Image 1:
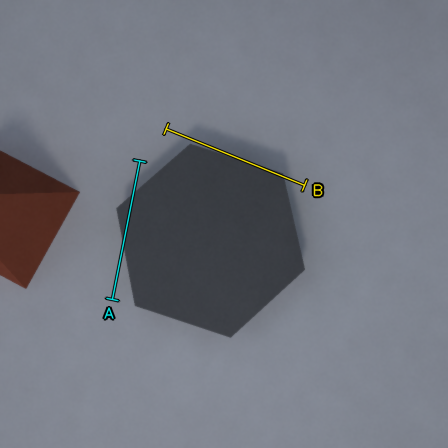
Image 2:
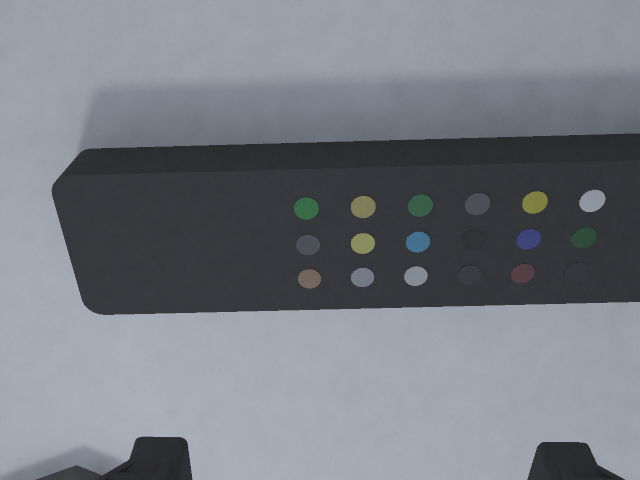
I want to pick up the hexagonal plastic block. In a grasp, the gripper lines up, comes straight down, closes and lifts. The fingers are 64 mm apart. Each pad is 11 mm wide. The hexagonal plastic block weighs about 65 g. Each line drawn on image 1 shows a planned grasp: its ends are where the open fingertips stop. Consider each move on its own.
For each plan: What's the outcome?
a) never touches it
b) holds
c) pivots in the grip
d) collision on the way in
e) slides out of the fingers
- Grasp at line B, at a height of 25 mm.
a
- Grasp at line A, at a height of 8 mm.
e
